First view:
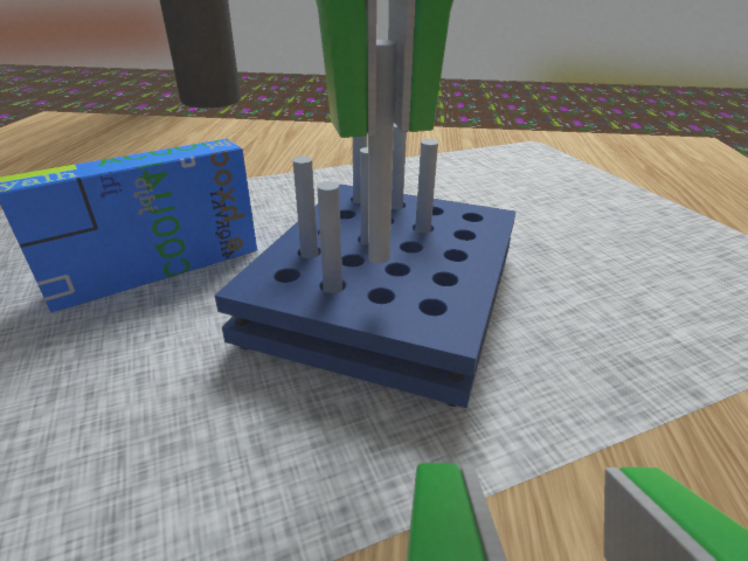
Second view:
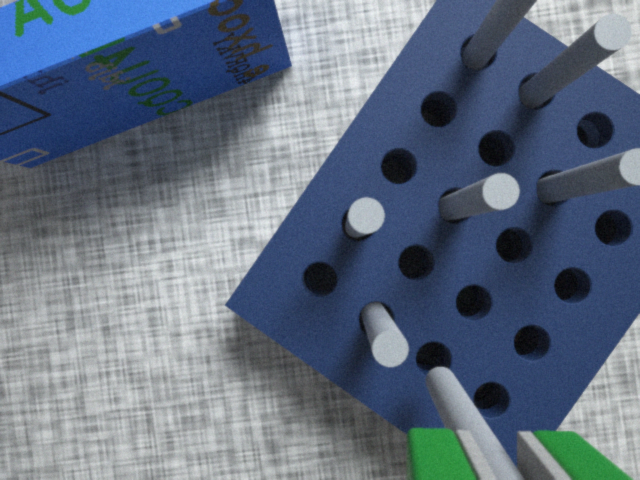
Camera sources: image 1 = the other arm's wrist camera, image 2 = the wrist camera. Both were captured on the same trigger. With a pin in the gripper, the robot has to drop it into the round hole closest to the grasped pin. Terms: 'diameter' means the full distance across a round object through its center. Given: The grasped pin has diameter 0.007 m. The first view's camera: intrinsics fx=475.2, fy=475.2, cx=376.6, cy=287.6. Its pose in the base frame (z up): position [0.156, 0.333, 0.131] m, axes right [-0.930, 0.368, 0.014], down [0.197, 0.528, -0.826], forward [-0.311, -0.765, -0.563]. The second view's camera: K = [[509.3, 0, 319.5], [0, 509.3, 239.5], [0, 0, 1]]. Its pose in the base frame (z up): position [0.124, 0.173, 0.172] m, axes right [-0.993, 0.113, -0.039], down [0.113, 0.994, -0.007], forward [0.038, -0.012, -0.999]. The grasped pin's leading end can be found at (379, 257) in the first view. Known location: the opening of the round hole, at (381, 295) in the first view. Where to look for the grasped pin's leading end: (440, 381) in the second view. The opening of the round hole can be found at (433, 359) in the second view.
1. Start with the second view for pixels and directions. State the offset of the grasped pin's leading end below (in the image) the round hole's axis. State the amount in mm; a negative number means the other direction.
1.3
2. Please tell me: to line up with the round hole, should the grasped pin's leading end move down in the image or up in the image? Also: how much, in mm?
up, 1.3 mm
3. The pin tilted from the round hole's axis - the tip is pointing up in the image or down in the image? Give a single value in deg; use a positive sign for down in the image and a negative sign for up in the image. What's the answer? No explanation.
-3
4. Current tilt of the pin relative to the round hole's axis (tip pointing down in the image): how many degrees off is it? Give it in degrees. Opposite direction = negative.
-3
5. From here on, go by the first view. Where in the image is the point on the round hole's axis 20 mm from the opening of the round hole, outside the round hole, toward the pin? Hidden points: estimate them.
(382, 246)
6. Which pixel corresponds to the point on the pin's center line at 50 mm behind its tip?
(381, 101)
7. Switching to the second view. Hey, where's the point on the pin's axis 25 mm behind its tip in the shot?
(464, 423)
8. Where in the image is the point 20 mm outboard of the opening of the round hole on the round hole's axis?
(449, 379)
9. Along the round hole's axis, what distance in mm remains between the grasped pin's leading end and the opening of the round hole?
16.6 mm
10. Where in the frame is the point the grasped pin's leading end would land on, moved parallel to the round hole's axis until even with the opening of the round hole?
(428, 364)
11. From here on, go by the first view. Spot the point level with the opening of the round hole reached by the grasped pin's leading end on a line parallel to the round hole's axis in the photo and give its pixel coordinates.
(378, 298)
